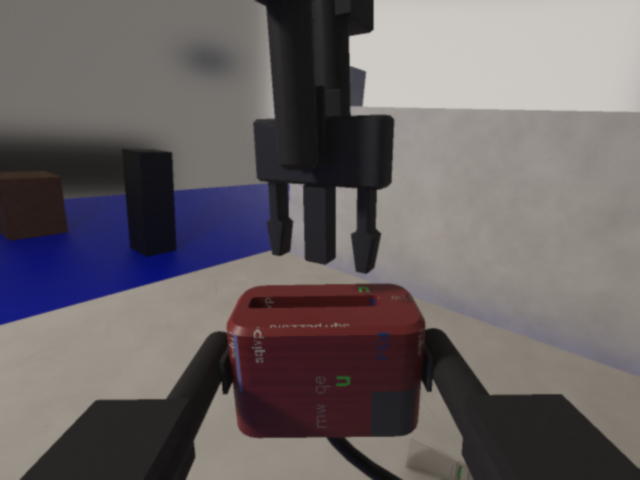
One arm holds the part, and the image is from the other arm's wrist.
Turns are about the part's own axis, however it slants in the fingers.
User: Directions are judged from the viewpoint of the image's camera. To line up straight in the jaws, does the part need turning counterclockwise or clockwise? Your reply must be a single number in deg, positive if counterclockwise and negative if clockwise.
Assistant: 6

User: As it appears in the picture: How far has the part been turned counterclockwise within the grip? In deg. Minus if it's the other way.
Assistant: -6

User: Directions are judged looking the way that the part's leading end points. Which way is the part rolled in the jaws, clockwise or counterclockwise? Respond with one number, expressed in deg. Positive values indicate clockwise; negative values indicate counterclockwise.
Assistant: 6
